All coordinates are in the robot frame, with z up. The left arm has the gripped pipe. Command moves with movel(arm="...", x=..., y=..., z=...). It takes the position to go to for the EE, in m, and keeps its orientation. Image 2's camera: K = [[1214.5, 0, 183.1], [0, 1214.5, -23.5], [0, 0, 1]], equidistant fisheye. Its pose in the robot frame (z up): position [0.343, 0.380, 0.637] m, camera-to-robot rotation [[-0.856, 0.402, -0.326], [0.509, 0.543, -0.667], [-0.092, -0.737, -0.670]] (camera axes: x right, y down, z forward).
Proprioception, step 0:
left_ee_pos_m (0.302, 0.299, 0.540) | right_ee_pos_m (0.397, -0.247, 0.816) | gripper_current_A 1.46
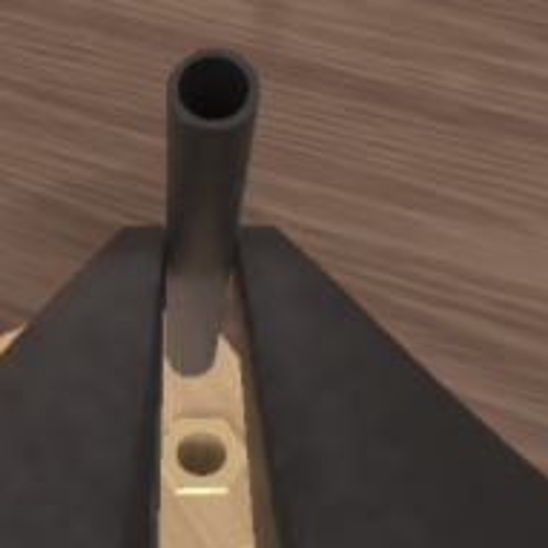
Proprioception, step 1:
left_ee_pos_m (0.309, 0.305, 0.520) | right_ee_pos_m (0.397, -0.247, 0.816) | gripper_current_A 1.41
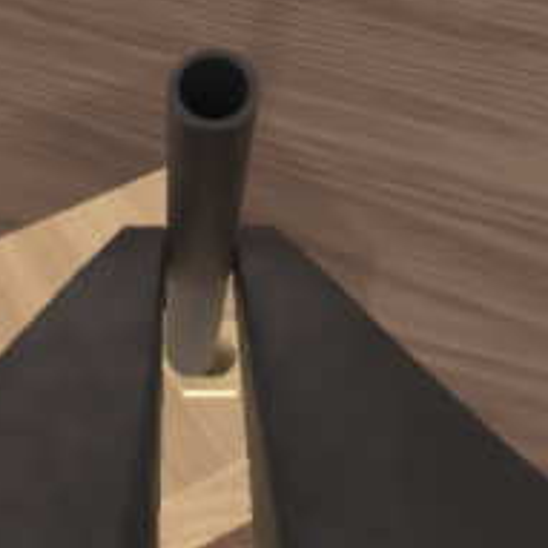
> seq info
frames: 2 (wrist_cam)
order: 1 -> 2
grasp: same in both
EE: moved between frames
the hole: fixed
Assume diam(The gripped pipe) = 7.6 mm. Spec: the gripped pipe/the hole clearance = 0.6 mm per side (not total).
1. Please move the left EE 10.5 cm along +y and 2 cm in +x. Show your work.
Now at (0.309, 0.305, 0.520)
Move by (0.020, 0.105, 0.000)
x: 0.309 + 0.020 = 0.329
y: 0.305 + 0.105 = 0.410
z: 0.520 + 0.000 = 0.520
So: movel(arm="left", x=0.329, y=0.410, z=0.520)
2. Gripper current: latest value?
1.41 A
